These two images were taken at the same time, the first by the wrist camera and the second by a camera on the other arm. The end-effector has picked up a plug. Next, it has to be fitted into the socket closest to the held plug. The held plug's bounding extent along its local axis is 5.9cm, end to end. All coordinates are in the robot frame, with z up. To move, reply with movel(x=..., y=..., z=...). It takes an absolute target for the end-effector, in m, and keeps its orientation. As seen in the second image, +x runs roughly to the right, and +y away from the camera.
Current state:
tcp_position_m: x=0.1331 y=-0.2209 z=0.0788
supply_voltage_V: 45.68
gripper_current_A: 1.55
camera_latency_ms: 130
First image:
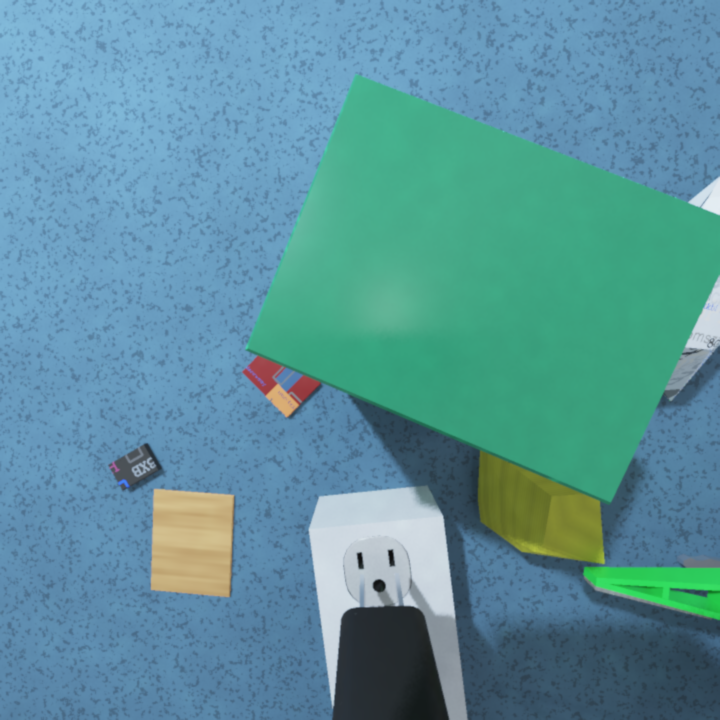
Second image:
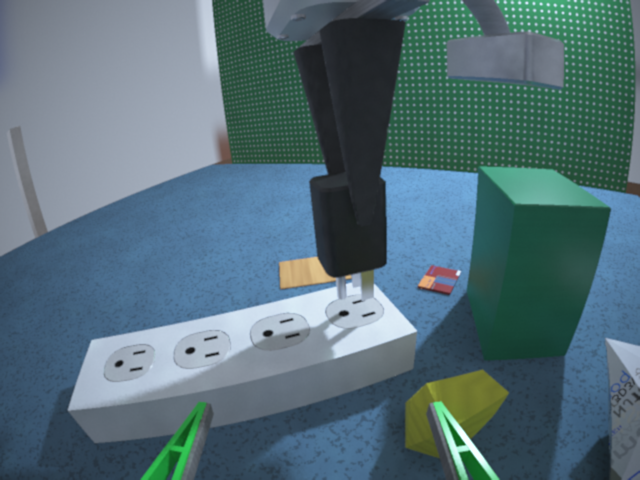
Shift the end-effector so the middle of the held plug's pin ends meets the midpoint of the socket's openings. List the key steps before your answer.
Now at x=0.1331 y=-0.2209 z=0.0788
Move by x=0.0002 y=0.0008 z=-0.0103
x: 0.1331 + 0.0002 = 0.1333
y: -0.2209 + 0.0008 = -0.2201
z: 0.0788 - 0.0103 = 0.0685
So: movel(x=0.1333, y=-0.2201, z=0.0685)

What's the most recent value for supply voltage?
45.68 V

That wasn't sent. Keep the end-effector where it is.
movel(x=0.1331, y=-0.2209, z=0.0788)
